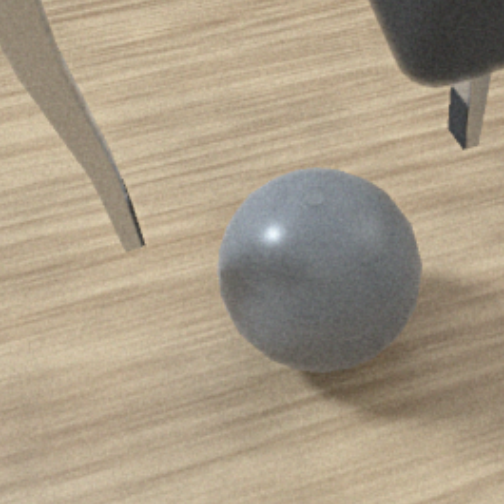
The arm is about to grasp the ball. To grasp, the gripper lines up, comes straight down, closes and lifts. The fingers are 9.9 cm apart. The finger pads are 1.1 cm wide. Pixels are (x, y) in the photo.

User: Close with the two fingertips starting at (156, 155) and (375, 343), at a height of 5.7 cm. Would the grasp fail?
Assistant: Yes
